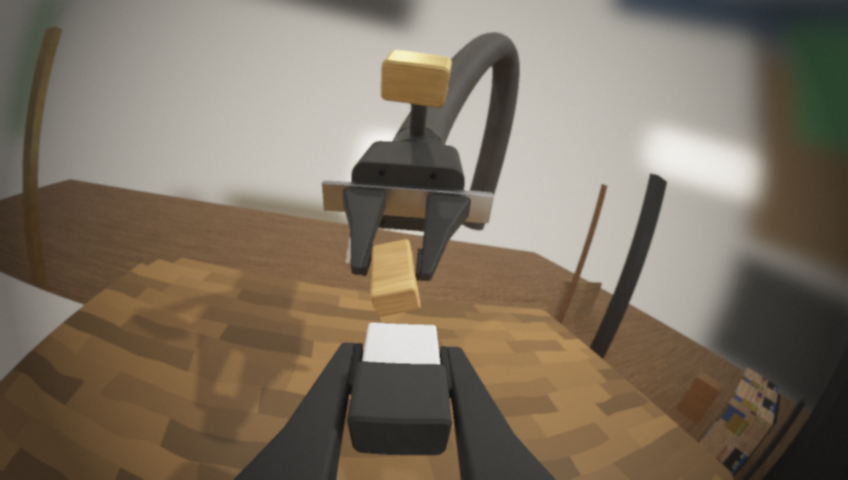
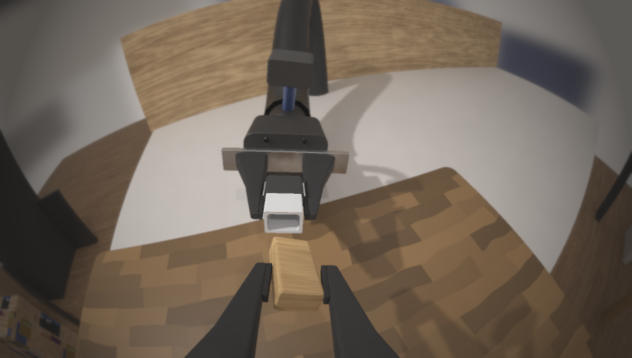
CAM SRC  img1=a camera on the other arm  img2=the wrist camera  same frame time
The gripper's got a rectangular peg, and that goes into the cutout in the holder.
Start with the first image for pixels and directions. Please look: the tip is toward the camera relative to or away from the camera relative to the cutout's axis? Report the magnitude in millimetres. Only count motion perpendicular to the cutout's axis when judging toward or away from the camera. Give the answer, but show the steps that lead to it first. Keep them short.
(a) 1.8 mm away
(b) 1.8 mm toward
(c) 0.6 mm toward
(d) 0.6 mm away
The first image: tip at [395, 304], cutout at [401, 342]
The second image: tip at [288, 247], cutout at [283, 222]
Let g be the gap along the axis, d the offset away from the first image's camera, and s the offset to the right in the first image
s ≈ -3.0 mm
In the first image it looks 16.0 mm out along the axis: 0.67 g - 0.74 d - 0.01 s = 16.0
In the second image it looks 13.3 mm out along the axis: 0.67 g + 0.75 d + 0.02 s = 13.3
Solving: g = 21.9 mm, d = -1.8 mm
So: b

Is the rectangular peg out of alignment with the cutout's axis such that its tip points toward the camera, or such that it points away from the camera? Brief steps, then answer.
Tip at [395, 304]
30 mm back along its center line: [392, 261]
If it were straight, that would be at [398, 269]
The difference has a component of 8.5 px toward the camera
At about 1.77 px/mm, that's 8.5 / 1.77 = 4.8 mm
Its tail end leans asin(4.8 / 30) = 9° that way, so its tip points away from the camera
So: away

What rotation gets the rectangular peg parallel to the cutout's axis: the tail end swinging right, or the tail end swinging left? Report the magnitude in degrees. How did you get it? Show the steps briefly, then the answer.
Tip at [395, 304]
30 mm back along its center line: [392, 261]
If it were straight, that would be at [398, 269]
The difference has a component of 5.8 px left
At about 2.01 px/mm, that's 5.8 / 2.01 = 2.9 mm
Its tail end leans asin(2.9 / 30) = 6° that way, so its tip points right
So: right, 6°

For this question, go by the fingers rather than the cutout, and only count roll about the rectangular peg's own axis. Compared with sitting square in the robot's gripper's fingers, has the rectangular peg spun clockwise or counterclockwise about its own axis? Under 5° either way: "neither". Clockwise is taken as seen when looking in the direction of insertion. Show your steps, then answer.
Across its tip, its midline runs from [375, 308] to [417, 299]
Square in the fingers, that would run from [374, 304] to [417, 303]
So it's rolled about 14° clockwise
So: clockwise

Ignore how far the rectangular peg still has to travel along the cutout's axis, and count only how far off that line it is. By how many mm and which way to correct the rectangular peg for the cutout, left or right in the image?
3.0 mm right

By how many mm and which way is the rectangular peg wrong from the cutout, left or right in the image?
3.0 mm left

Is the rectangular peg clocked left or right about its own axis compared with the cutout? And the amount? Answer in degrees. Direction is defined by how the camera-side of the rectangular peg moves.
left, 14°
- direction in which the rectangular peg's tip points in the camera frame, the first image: [0.12, 0.51, -0.85]
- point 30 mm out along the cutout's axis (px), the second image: [283, 261]
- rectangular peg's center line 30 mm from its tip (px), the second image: [296, 289]
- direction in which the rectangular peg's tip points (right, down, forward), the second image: [-0.21, -0.33, 0.92]
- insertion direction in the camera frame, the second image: [-0.10, -0.48, 0.87]
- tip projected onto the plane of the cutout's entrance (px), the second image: [288, 220]
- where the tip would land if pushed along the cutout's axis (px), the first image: [393, 338]
